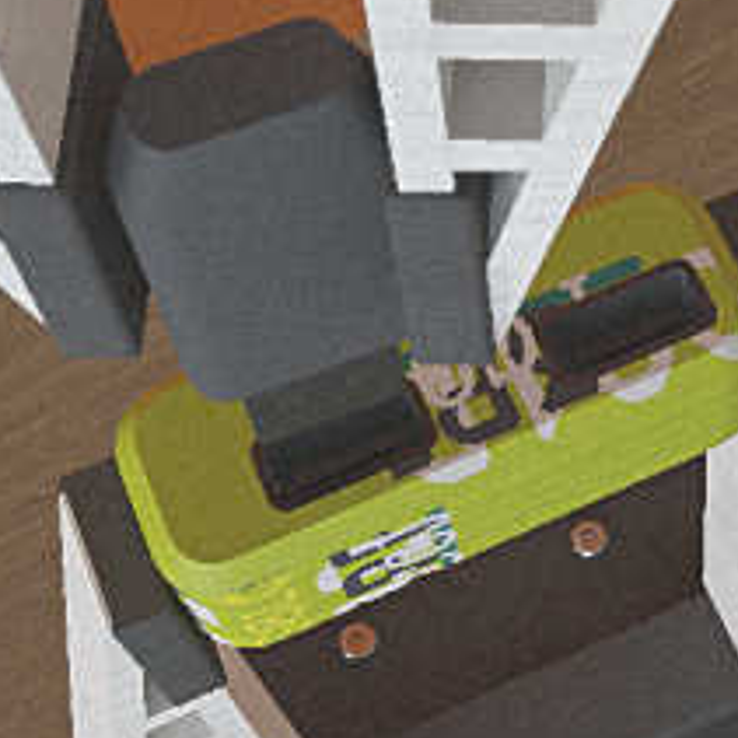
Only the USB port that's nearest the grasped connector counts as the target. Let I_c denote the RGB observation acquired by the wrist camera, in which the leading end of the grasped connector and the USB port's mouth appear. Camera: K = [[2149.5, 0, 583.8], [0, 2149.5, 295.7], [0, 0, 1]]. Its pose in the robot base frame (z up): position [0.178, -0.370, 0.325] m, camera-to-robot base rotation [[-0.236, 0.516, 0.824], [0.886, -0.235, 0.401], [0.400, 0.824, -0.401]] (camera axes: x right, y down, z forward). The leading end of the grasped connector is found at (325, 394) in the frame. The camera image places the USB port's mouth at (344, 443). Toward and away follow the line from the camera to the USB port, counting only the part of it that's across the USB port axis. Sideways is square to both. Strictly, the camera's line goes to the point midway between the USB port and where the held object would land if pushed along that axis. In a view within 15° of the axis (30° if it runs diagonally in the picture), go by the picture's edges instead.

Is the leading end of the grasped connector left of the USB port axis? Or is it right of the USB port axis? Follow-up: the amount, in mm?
Right, 0.1 mm
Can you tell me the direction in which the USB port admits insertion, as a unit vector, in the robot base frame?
[0.95, 0.30, 0.02]
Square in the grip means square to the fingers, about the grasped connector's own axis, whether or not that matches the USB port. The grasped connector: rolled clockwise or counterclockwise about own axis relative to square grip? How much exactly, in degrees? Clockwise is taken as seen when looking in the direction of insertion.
Counterclockwise, 24°
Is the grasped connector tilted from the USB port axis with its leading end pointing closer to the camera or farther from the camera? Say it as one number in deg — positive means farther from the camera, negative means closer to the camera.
0
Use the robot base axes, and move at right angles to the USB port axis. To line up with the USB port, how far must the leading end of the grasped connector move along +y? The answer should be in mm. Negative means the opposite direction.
-0.1
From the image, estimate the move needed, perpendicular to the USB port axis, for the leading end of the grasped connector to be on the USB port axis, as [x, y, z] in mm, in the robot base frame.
[0.0, -0.1, -0.1]
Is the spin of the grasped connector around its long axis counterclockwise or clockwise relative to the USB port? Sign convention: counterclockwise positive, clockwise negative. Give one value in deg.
-2
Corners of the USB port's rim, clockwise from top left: (258, 447), (405, 384), (429, 439), (281, 503)
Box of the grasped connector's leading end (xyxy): [240, 342, 409, 447]
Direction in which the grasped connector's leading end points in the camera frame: [0.01, 0.45, 0.89]
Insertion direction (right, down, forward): [0.05, 0.43, 0.90]
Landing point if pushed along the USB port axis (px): (345, 444)
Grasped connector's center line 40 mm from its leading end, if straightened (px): (217, 129)
